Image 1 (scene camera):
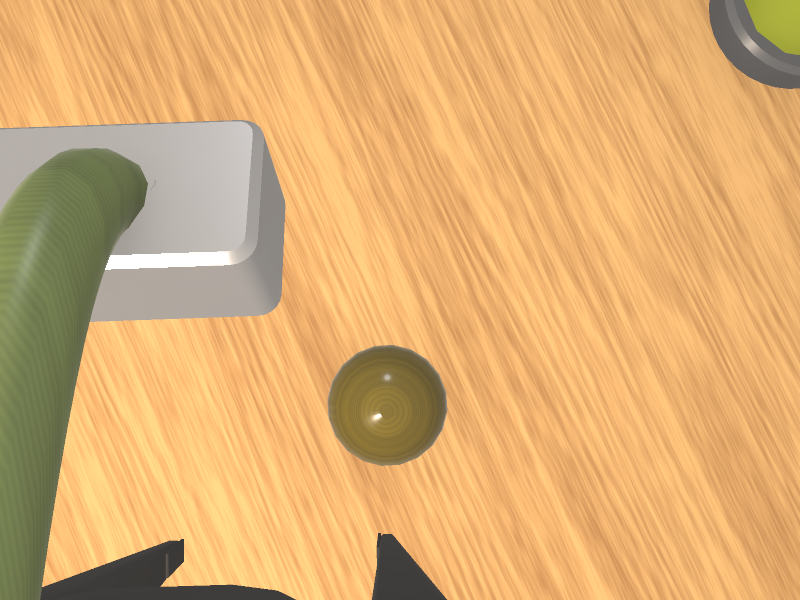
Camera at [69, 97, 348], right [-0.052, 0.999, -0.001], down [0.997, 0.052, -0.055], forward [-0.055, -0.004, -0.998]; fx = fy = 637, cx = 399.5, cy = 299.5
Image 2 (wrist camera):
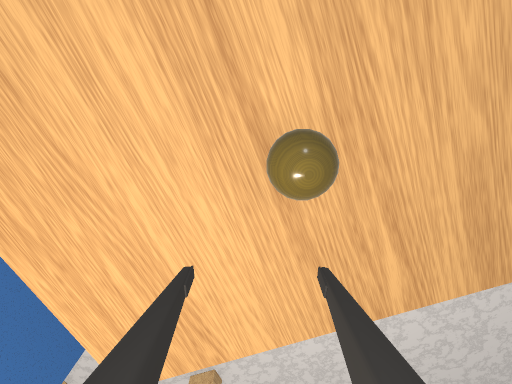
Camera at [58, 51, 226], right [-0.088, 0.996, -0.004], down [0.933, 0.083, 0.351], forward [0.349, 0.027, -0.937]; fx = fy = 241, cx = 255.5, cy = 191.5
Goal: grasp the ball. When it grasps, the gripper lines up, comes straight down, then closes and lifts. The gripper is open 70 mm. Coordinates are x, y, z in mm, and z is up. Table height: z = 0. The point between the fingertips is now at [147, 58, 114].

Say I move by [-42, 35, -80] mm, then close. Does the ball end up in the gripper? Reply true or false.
true

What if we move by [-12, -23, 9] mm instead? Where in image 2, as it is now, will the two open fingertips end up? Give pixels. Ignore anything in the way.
[145, 260] and [281, 260]

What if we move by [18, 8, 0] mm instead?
[207, 297] and [325, 298]
